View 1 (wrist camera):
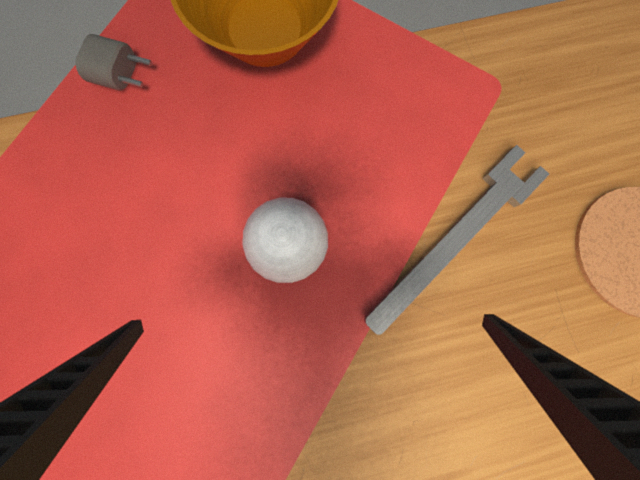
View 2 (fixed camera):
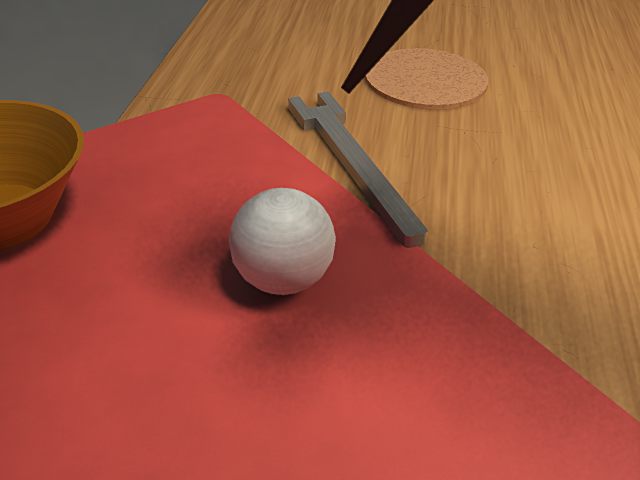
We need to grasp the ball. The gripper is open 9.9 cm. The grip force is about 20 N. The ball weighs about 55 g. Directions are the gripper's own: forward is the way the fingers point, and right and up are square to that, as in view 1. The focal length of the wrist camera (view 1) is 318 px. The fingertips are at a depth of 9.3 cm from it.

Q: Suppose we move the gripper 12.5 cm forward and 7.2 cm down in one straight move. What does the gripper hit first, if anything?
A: The wrench

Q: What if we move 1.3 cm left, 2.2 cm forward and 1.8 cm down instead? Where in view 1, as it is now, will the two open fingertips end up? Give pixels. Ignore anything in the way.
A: (147, 329) and (412, 325)

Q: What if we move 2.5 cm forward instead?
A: (177, 283) and (448, 279)

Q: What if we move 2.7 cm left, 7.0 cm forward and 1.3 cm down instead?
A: (162, 264) and (357, 261)

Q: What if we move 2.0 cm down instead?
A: (156, 380) and (471, 373)

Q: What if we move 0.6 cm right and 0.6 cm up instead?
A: (159, 308) and (506, 302)
